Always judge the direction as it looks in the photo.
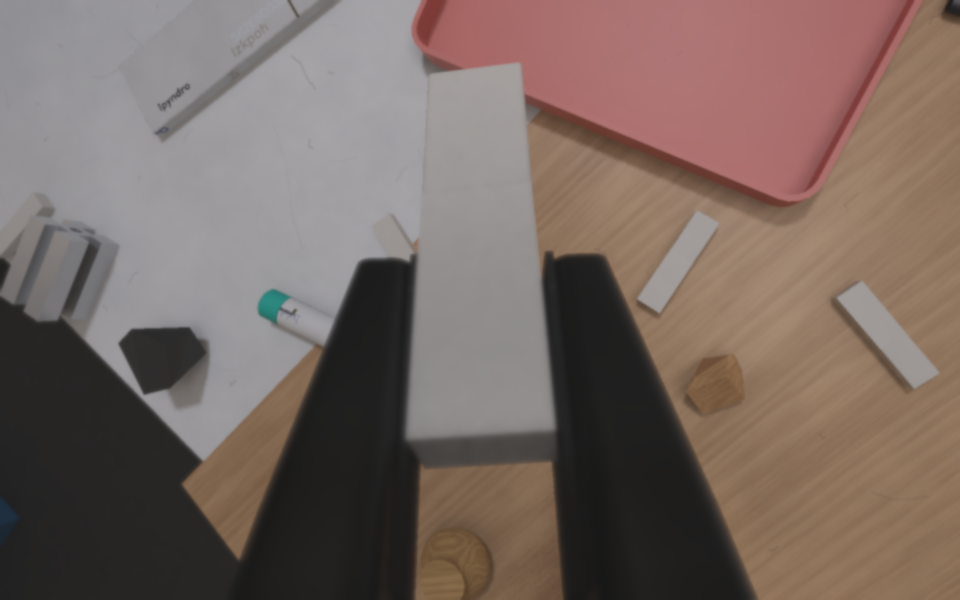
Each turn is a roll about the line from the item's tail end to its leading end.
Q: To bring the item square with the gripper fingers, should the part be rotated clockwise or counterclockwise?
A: Clockwise
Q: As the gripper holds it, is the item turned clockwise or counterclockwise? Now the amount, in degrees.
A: Counterclockwise, 7°
